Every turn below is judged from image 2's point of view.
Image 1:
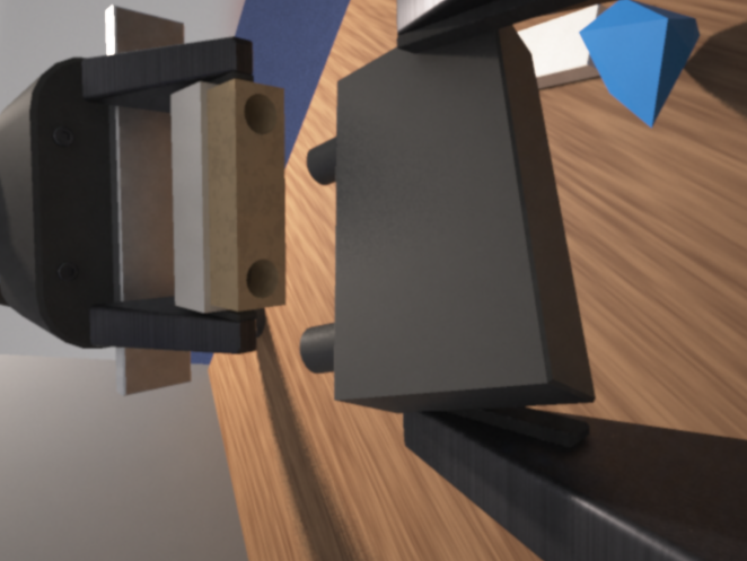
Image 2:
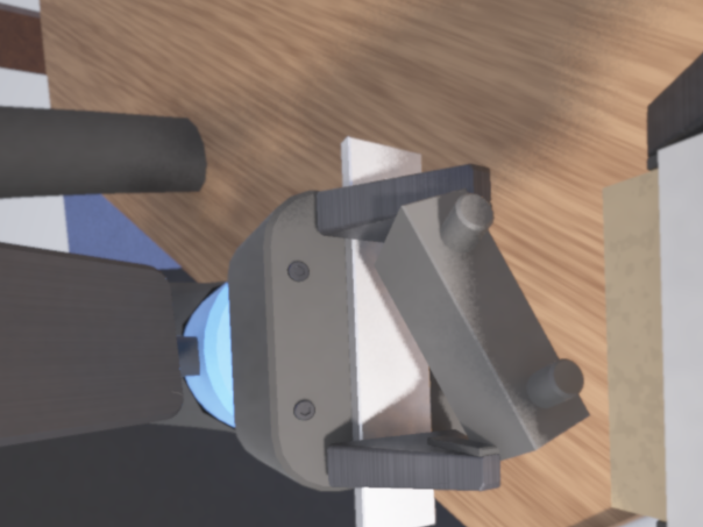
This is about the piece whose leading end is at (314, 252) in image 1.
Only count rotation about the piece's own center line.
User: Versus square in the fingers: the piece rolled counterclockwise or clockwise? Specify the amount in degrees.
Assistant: counterclockwise, 23°
